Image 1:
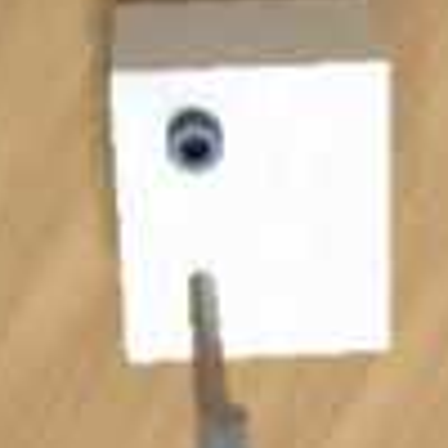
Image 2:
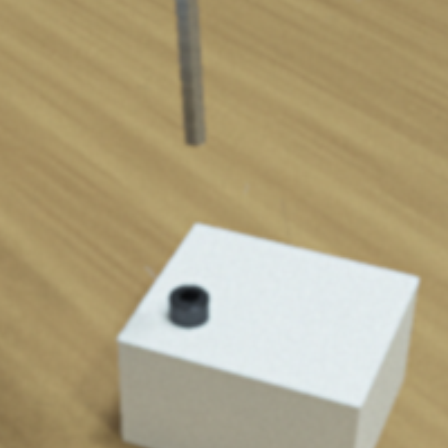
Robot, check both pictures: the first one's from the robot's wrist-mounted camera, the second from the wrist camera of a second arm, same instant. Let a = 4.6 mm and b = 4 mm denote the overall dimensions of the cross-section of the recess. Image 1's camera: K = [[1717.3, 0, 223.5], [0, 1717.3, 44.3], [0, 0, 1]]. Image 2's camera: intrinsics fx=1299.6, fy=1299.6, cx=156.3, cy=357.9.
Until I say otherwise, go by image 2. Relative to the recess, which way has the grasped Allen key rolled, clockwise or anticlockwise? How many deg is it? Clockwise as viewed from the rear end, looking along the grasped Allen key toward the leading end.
Can't tell exactly from this view: probably between 11° clockwise and 24° anticlockwise. A closer look or another angle would help.
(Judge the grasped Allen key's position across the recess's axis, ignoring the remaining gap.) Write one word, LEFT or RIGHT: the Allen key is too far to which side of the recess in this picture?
RIGHT
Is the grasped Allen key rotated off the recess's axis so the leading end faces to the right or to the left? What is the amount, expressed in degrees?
3° right
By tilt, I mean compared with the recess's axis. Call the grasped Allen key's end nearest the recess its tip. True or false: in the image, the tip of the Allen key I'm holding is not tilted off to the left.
True
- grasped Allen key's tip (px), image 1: [201, 282]
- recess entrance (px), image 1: [195, 150]
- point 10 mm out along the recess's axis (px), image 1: [196, 182]
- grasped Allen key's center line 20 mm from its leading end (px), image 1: [207, 361]
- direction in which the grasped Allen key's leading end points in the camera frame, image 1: [-0.05, -0.32, 0.95]
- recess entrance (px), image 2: [189, 295]
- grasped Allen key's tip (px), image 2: [195, 141]
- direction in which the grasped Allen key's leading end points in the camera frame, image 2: [0.07, 0.77, 0.64]
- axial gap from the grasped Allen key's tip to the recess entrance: 35 mm
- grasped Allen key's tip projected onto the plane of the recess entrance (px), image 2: [194, 296]
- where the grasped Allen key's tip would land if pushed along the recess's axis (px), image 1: [196, 156]
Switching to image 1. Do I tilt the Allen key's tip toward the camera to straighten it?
Yes.
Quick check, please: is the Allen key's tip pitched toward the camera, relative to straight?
No
